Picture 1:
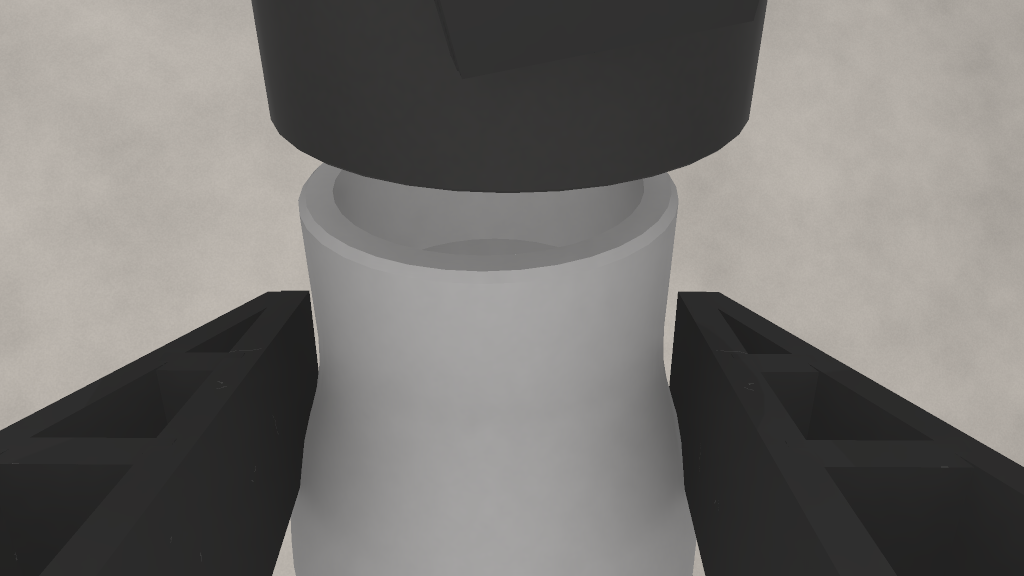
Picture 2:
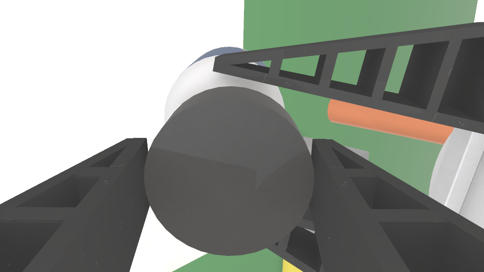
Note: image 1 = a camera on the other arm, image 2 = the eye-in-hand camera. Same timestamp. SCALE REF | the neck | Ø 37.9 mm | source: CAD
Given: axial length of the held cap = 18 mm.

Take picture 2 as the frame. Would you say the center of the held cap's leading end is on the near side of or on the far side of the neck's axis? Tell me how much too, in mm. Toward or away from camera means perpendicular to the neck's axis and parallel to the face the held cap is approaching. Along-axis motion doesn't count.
Near side, 2.0 mm
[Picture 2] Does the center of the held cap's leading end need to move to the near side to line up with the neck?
No
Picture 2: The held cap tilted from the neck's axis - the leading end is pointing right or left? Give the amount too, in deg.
0 degrees
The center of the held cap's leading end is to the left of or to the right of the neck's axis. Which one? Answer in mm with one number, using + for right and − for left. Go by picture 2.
+3.9
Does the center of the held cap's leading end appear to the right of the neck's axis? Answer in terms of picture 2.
Yes
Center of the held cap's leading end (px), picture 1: (510, 94)
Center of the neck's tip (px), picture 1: (489, 179)
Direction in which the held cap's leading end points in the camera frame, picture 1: [0.00, 0.85, 0.53]
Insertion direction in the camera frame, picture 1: [0.00, 0.85, 0.53]
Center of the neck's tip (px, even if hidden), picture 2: (218, 151)
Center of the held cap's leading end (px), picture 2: (231, 157)
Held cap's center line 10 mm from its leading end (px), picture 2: (230, 170)
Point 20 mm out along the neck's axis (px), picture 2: (214, 175)
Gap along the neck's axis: 10.1 mm
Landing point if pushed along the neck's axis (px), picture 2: (231, 147)
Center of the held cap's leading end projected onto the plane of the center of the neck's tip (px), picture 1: (510, 195)
